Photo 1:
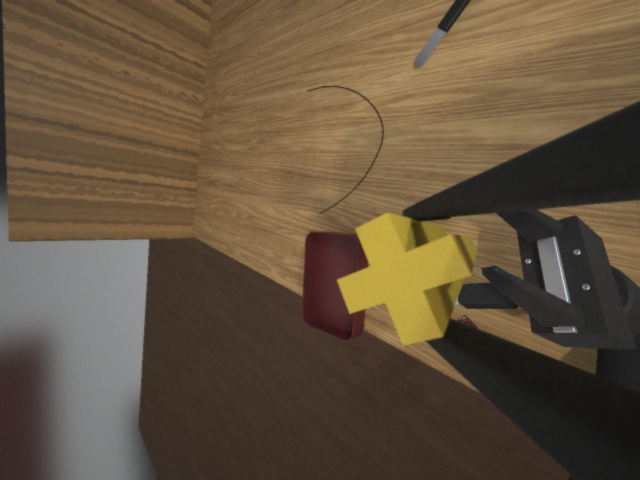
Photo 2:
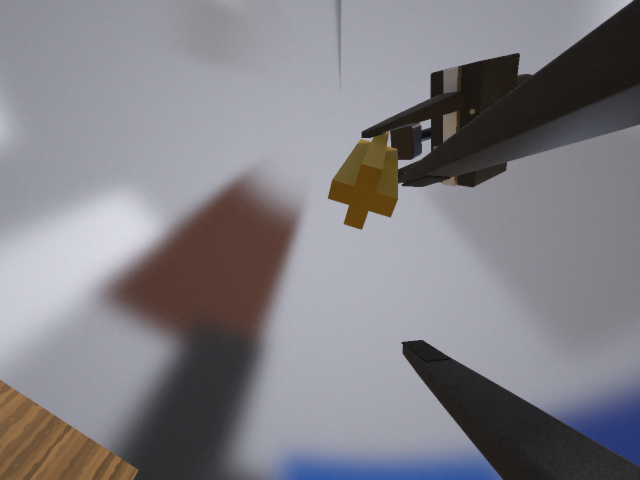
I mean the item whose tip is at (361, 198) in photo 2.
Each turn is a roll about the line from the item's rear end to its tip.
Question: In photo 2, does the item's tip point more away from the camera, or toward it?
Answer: toward
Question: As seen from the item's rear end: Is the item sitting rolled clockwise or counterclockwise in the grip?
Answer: counterclockwise
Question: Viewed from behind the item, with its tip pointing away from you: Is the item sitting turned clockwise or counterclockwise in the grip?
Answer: counterclockwise
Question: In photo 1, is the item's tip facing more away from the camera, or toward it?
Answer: away
